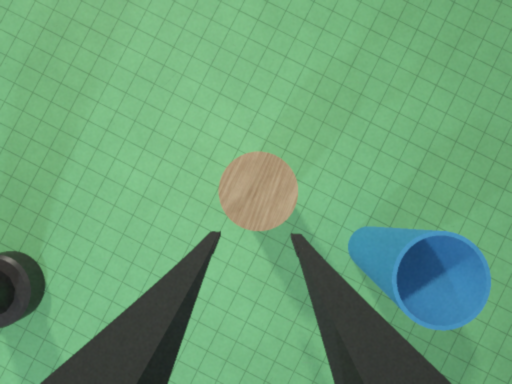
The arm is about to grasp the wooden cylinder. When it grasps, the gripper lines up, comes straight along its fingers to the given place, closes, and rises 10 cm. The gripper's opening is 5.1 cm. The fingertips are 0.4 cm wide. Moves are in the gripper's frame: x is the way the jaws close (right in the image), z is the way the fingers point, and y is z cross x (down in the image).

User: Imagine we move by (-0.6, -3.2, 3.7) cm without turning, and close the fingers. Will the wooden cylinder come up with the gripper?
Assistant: No

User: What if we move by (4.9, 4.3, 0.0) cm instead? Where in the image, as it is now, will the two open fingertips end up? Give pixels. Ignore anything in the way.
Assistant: (284, 286) and (349, 288)

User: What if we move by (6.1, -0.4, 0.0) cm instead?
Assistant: (304, 230) and (375, 232)

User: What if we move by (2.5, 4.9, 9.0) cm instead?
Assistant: (255, 238) and (297, 239)

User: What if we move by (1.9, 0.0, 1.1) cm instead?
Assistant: (247, 227) and (312, 229)

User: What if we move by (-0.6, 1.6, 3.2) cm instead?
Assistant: (220, 234) and (277, 235)

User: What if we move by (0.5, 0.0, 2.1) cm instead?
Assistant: (231, 222) and (293, 224)

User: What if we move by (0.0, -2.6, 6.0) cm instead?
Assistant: (231, 182) and (282, 184)
